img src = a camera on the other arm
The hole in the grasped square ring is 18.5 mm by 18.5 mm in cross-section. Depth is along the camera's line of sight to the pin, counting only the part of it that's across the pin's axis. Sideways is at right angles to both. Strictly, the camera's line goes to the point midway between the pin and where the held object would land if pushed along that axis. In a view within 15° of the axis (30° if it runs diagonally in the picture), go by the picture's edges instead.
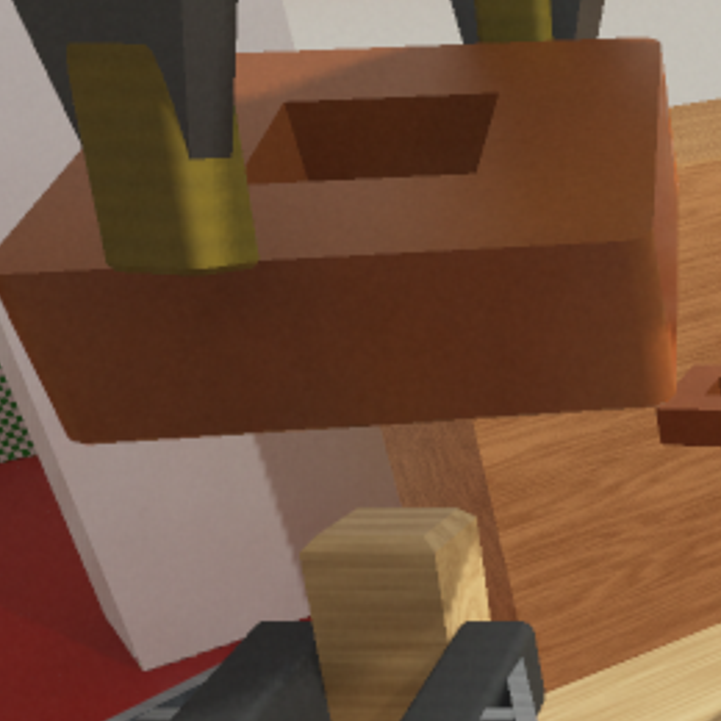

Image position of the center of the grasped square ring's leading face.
[417, 292]

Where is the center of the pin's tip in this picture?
[389, 521]

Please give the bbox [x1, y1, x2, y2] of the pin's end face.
[316, 508, 457, 535]

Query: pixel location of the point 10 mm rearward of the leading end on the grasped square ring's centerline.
[387, 182]

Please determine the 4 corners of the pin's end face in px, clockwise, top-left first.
[316, 535], [357, 508], [457, 508], [423, 535]

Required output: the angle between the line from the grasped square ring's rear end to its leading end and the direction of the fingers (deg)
19.6

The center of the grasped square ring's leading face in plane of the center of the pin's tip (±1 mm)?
No

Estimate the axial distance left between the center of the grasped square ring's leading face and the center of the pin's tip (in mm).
18.2

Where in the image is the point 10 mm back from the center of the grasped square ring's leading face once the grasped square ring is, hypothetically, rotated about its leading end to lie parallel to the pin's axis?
[400, 173]

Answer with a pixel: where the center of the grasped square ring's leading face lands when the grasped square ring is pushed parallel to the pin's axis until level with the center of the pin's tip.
[445, 490]

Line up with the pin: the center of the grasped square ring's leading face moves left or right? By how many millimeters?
5.2 mm left

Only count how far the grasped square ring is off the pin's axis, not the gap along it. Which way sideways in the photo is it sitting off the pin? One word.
right

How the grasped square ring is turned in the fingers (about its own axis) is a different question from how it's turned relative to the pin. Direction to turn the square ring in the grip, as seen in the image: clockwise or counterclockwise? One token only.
clockwise

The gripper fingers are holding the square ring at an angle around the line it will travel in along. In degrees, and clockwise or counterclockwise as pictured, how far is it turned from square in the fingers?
17.6 degrees, counterclockwise

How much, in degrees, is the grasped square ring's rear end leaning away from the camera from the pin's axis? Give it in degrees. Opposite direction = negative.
-18.4

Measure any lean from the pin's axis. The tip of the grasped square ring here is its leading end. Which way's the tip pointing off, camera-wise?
Away from the camera.

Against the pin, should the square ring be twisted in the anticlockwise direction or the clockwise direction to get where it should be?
clockwise

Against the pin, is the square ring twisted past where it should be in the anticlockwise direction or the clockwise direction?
anticlockwise

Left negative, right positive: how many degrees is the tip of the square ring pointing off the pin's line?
6.8°

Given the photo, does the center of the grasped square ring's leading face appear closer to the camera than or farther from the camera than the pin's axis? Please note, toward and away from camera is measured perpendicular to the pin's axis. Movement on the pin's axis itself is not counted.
Farther

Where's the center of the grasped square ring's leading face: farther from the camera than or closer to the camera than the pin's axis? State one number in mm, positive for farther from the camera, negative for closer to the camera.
9.8
